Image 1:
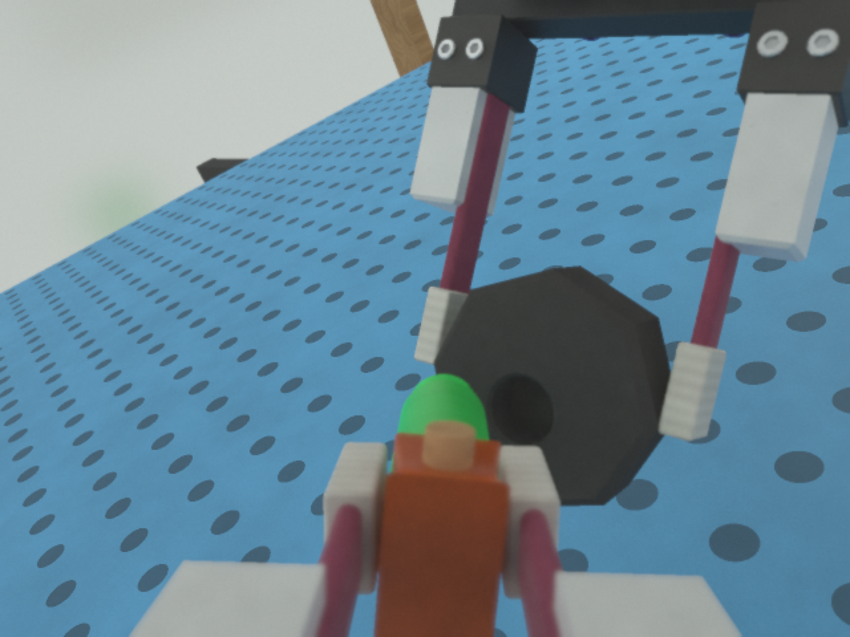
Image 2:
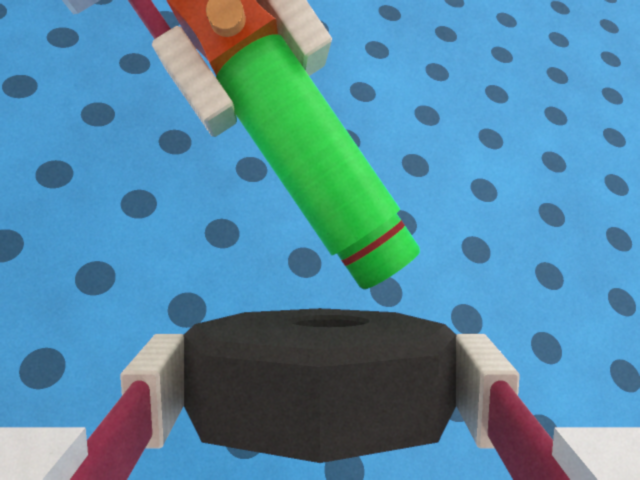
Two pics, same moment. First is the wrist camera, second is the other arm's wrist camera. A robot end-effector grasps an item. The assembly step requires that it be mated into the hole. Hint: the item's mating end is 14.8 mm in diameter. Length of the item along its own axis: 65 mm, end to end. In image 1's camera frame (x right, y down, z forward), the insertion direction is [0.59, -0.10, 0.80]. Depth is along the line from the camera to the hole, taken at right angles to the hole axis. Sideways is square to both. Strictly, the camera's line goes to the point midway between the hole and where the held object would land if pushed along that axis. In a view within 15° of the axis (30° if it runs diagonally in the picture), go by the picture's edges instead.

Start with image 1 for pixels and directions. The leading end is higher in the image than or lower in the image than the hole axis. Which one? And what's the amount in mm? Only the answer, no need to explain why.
6.9 mm higher
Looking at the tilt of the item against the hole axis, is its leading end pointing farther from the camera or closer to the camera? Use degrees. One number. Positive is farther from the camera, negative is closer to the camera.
30
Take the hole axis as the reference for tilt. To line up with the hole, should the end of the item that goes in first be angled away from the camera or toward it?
toward
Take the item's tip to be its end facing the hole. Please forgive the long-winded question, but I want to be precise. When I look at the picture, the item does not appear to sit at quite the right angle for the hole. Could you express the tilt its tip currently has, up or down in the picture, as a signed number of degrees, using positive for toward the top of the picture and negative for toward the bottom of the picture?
+17°
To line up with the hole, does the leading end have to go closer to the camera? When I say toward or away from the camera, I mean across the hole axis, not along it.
Yes
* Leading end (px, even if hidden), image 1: (443, 406)
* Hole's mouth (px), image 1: (520, 411)
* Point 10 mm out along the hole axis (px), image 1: (496, 421)
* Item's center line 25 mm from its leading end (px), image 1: (442, 449)
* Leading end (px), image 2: (391, 269)
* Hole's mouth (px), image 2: (328, 320)
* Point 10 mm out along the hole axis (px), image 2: (328, 271)
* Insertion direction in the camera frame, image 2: [0.00, 1.00, 0.00]
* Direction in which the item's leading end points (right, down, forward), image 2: [0.57, 0.82, 0.02]
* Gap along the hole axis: 10.3 mm
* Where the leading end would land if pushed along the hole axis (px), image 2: (391, 320)
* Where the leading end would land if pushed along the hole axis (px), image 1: (469, 397)
